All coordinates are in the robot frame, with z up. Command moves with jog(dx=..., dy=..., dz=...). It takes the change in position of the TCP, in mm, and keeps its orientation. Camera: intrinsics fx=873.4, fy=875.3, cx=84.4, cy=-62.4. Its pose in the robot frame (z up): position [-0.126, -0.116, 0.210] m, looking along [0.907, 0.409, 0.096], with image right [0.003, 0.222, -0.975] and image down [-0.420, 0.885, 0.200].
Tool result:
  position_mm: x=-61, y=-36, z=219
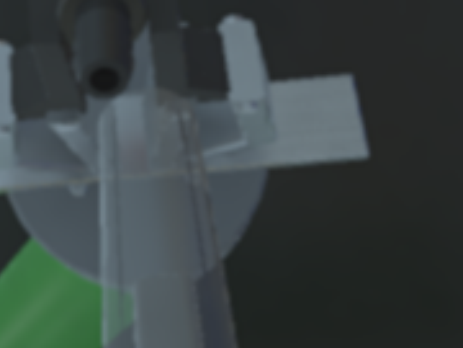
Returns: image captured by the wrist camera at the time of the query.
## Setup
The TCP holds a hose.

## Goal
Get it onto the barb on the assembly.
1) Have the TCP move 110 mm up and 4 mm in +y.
jog(dx=0, dy=4, dz=110)
